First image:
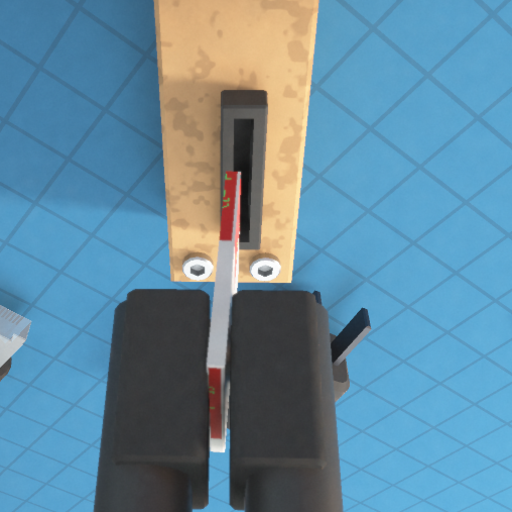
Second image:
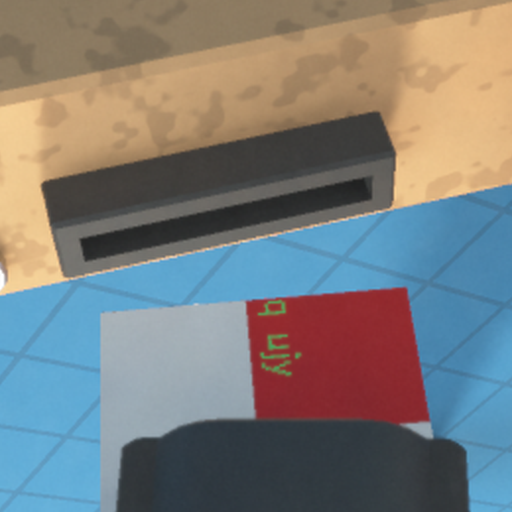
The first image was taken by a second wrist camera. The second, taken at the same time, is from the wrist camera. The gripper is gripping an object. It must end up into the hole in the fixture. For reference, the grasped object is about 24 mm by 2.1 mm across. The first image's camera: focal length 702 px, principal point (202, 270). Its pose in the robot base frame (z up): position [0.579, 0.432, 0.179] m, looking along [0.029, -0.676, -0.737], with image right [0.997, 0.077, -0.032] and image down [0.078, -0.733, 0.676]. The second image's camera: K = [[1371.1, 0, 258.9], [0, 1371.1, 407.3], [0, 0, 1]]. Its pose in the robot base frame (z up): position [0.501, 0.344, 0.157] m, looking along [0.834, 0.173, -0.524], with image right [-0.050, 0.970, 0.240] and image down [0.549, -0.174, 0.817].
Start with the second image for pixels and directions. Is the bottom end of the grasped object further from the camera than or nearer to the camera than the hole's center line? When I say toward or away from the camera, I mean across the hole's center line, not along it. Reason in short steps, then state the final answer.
The second image: leading end at (254, 306), hole at (228, 218)
The first image: leading end at (232, 226), hole at (242, 184)
Let g be the gap along the axis, d the offset away from the second image's camera, and s the offset to the right in the second image
s ≈ -0.1 mm
In the second image it looks 7.1 mm out along the axis: 0.77 g + 0.64 d = 7.1
In the first image it looks -1.6 mm across the axis (right is positive): 1.0 d - 0.1 s = -1.6
Solving: g = 10.6 mm, d = -1.6 mm
Answer: nearer

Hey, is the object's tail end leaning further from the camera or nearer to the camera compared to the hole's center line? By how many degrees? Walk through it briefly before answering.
If it were straight, the object would be seen about 54° from end-on
It's seen about 50° from end-on
Its tail end leans 54 - 50 = 4° nearer to the camera, so its leading end points further from the camera
Answer: nearer, 4°

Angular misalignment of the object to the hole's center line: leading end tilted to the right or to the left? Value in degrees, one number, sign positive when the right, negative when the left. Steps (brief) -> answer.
Leading end at (254, 306)
10 mm back along its center line: (263, 409)
If it were straight, that would be at (285, 410)
The difference has a component of 21.3 px to the left
At about 13.4 px/mm, that's 21.3 / 13.4 = 1.6 mm
Its tail end leans asin(1.6 / 10) = 9° that way, so its leading end points to the right
Answer: +9

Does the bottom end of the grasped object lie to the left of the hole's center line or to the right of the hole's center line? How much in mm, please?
left, 0.1 mm
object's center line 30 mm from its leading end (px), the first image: (217, 400)
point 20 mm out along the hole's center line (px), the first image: (243, 265)
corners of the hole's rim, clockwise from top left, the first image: (234, 118), (254, 118), (249, 242), (231, 242)
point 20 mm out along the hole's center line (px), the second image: (288, 414)
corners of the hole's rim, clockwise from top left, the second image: (79, 238), (372, 175), (371, 199), (84, 262)
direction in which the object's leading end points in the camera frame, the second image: [-0.07, -0.81, 0.58]
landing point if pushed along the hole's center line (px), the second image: (223, 207)
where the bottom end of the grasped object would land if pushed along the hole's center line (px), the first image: (232, 186)

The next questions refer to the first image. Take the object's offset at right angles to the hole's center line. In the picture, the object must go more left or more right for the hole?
More right

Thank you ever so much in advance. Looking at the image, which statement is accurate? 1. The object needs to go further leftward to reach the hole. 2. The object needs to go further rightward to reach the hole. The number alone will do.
2

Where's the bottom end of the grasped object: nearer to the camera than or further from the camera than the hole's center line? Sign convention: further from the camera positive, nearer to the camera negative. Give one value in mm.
+0.3
